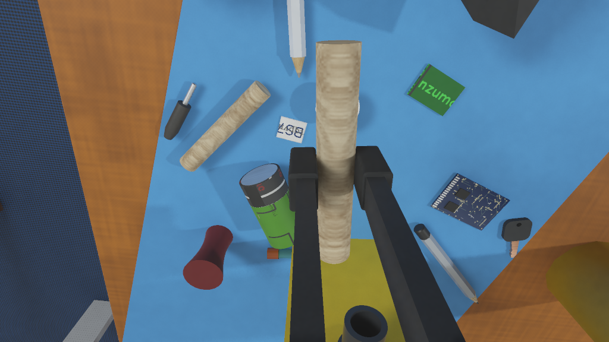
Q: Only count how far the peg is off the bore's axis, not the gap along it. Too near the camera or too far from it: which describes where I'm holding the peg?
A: Too far from it.
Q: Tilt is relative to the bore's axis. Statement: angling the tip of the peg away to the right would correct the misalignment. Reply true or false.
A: false
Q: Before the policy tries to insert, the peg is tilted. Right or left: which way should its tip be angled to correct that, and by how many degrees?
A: Left, 3 degrees
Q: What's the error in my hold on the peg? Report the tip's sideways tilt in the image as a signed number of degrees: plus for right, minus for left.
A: 3°
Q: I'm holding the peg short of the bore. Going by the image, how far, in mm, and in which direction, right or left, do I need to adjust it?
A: 18.7 mm, right
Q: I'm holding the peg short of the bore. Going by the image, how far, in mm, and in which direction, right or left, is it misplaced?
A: 18.7 mm, left
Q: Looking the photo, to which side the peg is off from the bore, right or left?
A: Left
